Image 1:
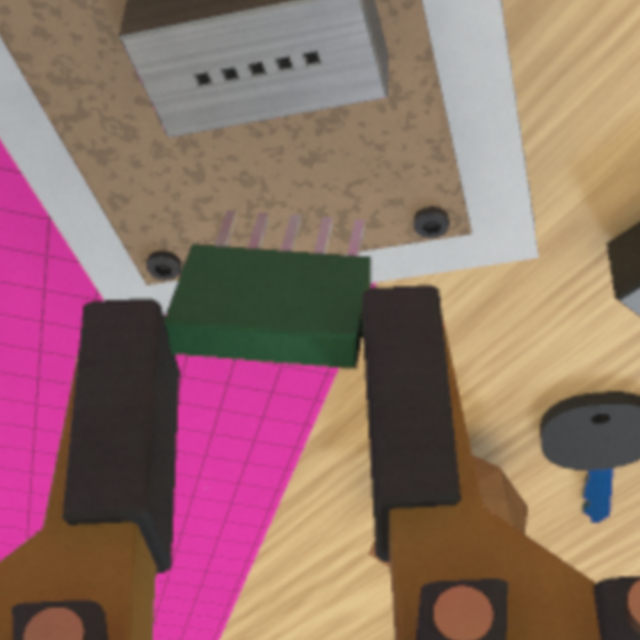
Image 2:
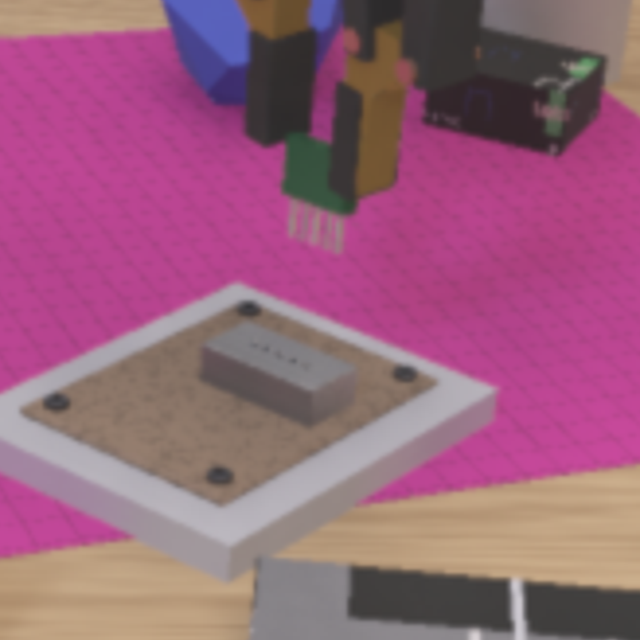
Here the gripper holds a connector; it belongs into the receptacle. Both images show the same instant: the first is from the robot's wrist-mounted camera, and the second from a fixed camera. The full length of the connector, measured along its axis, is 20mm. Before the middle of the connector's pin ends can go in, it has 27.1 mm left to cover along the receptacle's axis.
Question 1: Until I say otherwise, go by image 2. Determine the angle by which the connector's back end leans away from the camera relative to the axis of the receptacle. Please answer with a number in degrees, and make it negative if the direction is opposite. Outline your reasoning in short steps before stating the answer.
Leading end at (313, 243)
20 mm back along its center line: (325, 145)
If it were straight, that would be at (321, 150)
The difference has a component of 6.7 px farther from the camera
At about 1.9 px/mm, that's 6.7 / 1.9 = 3.5 mm
Its back end leans asin(3.5 / 20) = 10° that way, so its leading end points closer to the camera
Answer: 10
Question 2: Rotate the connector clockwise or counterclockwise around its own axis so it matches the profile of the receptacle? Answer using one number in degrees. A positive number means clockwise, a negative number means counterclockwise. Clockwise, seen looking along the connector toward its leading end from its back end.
-12
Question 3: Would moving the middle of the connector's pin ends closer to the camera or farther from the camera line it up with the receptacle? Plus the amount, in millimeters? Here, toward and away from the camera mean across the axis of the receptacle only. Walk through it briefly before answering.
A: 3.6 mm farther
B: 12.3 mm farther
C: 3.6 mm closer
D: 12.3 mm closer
Image 2: leading end at (313, 243), receptacle at (279, 354)
Image 1: leading end at (295, 218), receptacle at (256, 69)
Let g be the gap along the axis, d the offset away from image 2's camera, and s the offset to the right in image 2
s ≈ 5.2 mm
In image 2 it looks 22.8 mm out along the axis: 0.9 g + 0.44 d = 22.8
In image 1 it looks 5.8 mm across the axis (right is positive): -0.85 d + 0.53 s = 5.8
Solving: g = 27.1 mm, d = -3.6 mm
Answer: A
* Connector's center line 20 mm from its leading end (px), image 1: (261, 344)
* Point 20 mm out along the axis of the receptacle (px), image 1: (245, 182)
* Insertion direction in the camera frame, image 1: [0.01, -0.83, 0.56]
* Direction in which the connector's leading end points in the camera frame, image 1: [0.12, -0.74, 0.66]
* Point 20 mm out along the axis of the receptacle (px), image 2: (286, 266)
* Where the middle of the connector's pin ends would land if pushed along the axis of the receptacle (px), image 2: (303, 364)
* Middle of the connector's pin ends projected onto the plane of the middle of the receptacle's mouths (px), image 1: (305, 59)
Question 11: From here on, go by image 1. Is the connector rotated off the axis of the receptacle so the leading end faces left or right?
Right
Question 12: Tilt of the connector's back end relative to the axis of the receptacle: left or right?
Left
